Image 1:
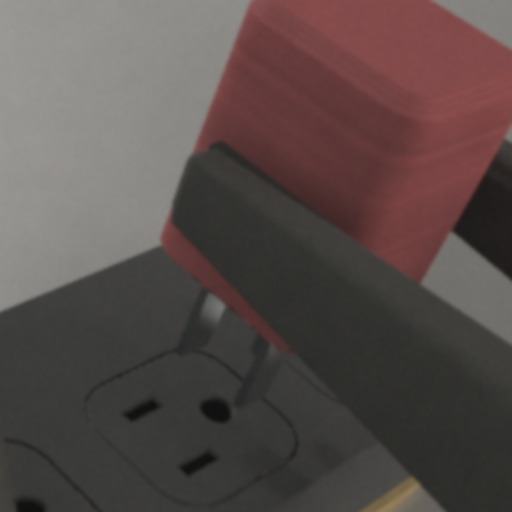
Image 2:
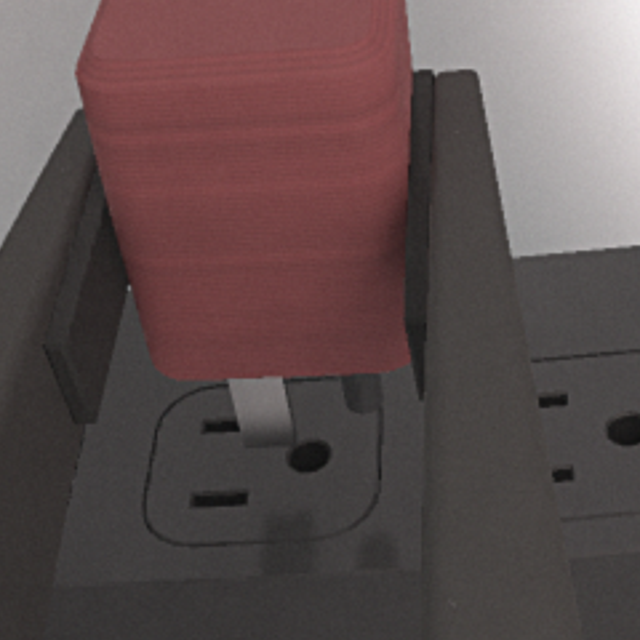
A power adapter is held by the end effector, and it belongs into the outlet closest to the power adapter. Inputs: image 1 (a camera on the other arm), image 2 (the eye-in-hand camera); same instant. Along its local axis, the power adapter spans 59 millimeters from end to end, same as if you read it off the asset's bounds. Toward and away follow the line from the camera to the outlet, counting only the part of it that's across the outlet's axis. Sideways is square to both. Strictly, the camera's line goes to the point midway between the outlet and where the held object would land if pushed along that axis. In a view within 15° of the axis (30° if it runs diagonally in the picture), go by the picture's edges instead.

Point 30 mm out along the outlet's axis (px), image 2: (209, 282)
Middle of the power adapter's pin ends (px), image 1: (240, 364)
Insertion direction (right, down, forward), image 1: [-0.20, 0.71, 0.67]
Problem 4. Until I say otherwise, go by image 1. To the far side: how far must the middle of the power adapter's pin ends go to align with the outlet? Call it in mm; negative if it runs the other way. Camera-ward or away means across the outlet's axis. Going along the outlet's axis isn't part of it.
-7.9
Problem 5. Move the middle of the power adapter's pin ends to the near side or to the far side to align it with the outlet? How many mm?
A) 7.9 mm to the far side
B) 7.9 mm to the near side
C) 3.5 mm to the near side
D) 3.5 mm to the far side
B
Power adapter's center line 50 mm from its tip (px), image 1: (370, 91)
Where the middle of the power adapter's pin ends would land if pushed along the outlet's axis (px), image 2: (329, 449)
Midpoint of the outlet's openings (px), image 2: (263, 458)
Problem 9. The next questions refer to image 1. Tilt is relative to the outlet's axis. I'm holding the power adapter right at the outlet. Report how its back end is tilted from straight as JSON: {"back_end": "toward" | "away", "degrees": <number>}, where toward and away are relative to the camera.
{"back_end": "away", "degrees": 2}
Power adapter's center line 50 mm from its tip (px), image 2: (254, 61)
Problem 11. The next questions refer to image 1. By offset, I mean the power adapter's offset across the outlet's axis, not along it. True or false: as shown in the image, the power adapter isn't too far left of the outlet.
True
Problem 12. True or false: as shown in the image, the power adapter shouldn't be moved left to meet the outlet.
False
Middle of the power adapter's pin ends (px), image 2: (317, 405)
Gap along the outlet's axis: 8.2 mm
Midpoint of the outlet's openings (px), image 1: (192, 422)
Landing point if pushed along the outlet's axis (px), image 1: (224, 400)
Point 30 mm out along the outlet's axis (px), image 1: (253, 280)
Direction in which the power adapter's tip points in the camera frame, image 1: [-0.24, 0.73, 0.65]
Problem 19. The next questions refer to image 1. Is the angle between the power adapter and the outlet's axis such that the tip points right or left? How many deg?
Left, 1°
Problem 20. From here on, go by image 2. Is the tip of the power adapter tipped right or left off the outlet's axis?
Left
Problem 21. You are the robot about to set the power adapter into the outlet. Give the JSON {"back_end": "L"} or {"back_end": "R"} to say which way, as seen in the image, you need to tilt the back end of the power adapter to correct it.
{"back_end": "L"}
